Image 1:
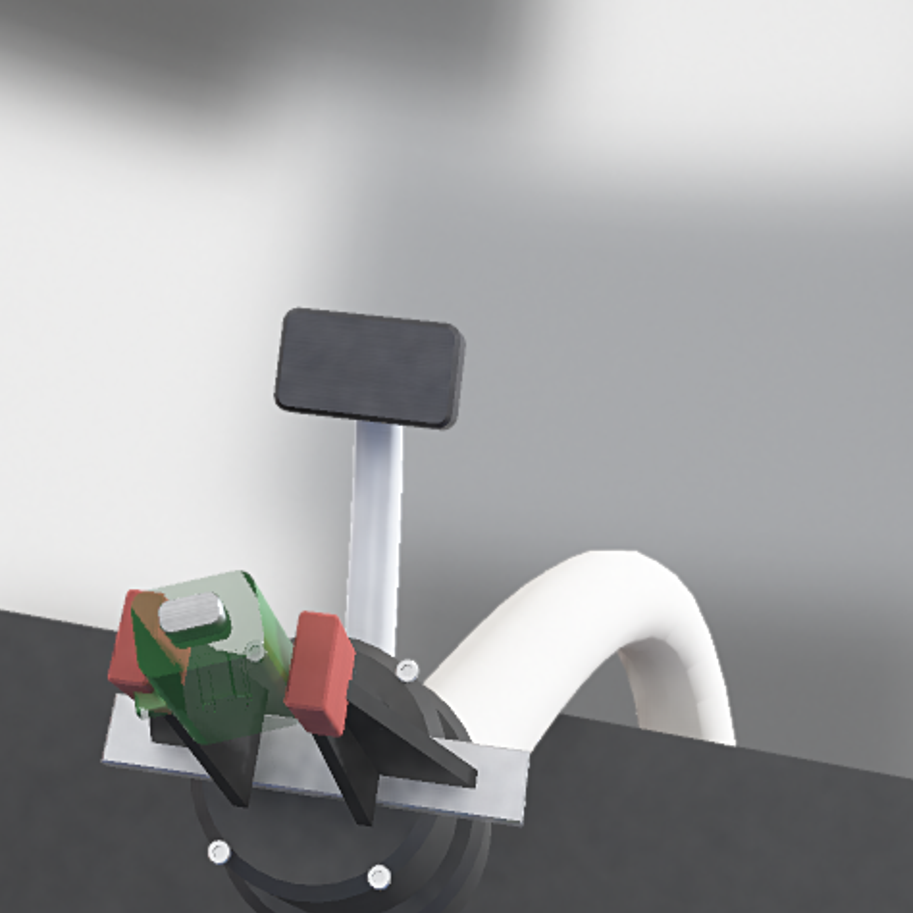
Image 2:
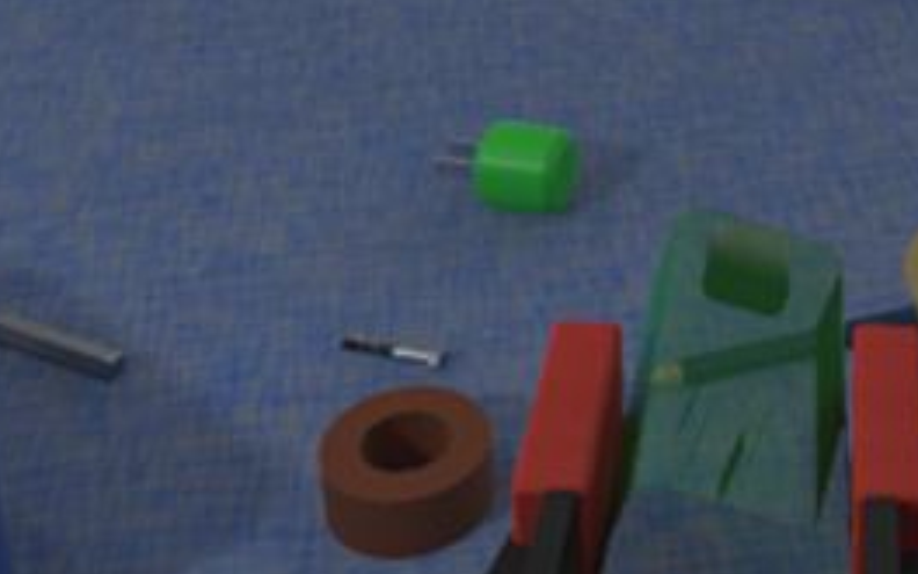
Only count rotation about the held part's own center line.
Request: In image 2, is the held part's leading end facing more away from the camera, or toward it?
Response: Away

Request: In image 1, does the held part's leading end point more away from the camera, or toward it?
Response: Toward

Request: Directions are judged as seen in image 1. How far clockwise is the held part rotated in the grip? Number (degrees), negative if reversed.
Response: -20

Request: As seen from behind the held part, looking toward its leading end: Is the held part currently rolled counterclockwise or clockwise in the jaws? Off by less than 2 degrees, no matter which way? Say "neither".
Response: Clockwise
